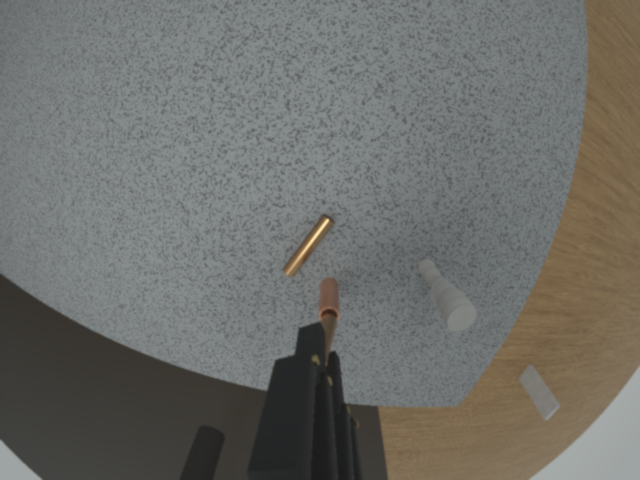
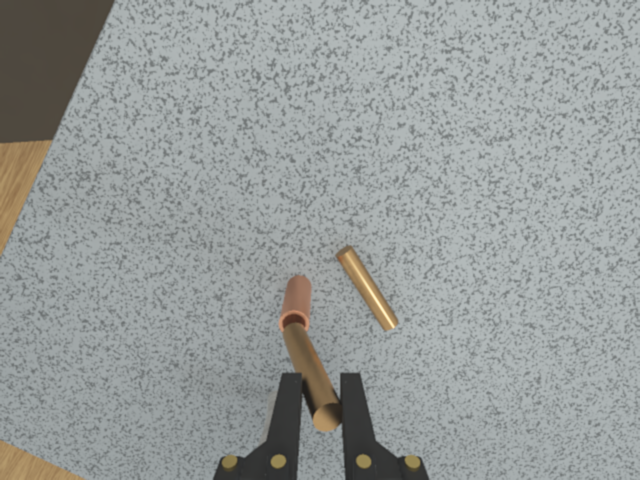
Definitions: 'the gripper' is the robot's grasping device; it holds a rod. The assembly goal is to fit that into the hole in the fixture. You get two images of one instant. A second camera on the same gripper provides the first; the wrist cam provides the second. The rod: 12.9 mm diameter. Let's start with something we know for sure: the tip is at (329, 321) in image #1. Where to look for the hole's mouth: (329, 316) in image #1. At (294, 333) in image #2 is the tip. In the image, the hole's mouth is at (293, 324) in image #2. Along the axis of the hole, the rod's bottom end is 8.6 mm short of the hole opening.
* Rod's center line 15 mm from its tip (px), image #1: (326, 329)
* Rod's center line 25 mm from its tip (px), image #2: (305, 360)
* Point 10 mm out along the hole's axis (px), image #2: (292, 334)
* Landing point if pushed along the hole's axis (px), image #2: (295, 325)
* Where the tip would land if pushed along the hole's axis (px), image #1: (329, 315)
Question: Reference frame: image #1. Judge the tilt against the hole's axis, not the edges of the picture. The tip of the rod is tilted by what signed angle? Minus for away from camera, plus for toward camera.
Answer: -15°
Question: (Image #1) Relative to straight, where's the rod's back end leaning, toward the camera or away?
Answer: It's leaning toward the camera.
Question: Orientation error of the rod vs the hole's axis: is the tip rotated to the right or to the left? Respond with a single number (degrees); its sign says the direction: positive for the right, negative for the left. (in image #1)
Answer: 7
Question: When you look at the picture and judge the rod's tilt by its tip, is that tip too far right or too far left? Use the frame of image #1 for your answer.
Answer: The tip is too far right.
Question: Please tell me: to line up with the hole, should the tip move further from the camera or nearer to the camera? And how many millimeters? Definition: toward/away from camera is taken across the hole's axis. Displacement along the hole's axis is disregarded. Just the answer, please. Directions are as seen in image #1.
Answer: 1 mm further
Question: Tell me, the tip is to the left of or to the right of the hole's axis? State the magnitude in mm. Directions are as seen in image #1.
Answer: 0 mm
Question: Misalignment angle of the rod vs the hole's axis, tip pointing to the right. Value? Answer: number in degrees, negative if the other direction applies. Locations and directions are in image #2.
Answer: -16
